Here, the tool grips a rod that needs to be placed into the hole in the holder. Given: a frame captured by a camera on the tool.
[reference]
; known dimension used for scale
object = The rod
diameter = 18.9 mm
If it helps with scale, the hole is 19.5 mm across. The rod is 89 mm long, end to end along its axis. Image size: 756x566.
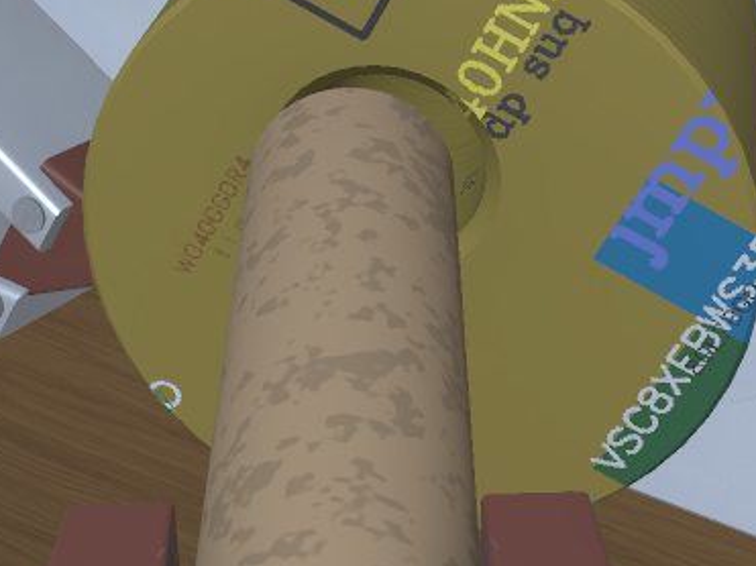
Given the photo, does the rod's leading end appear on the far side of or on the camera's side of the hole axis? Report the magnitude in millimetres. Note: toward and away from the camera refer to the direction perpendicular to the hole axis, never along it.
0.7 mm to the camera's side

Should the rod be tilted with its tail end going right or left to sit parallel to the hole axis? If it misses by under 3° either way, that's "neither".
left

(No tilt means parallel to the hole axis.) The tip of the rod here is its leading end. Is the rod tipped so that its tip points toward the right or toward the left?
Its tip points toward the left.

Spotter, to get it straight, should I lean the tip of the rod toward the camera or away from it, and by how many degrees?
Toward the camera, 3°

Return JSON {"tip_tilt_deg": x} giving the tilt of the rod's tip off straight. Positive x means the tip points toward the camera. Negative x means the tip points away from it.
{"tip_tilt_deg": -3}

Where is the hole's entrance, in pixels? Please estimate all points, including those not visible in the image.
(381, 175)

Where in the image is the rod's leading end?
(351, 171)

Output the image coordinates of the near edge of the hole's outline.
(416, 89)

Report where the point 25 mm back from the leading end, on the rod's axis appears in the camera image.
(347, 309)

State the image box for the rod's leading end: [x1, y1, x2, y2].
[272, 99, 430, 240]

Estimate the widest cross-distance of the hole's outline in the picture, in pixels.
206

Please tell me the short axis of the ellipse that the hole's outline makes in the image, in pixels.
179

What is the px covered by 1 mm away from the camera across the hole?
9.3

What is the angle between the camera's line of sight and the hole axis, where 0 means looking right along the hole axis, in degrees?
29

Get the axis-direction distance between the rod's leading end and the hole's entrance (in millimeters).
2.7

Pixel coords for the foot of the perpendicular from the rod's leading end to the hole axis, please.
(376, 188)

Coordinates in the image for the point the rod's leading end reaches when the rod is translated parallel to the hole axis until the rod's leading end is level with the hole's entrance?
(357, 158)
